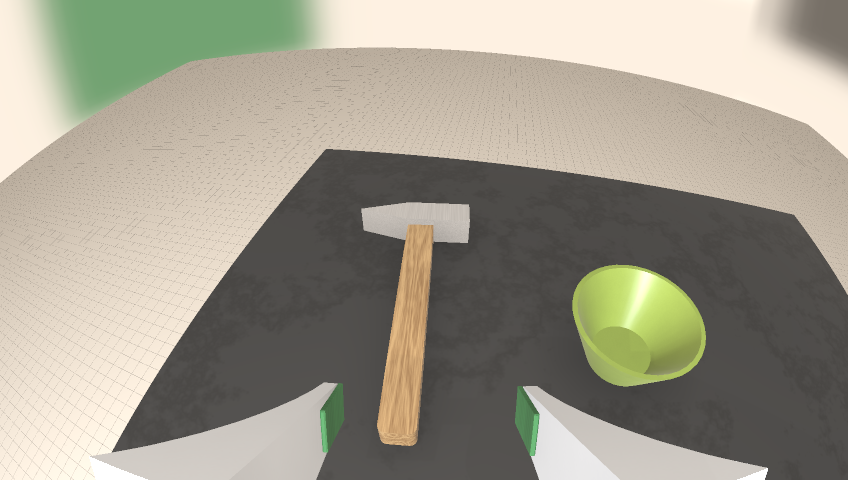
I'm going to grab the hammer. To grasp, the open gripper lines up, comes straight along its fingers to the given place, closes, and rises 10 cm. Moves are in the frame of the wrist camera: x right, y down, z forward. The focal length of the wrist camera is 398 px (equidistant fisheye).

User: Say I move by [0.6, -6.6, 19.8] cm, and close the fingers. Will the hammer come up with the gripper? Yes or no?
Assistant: Yes
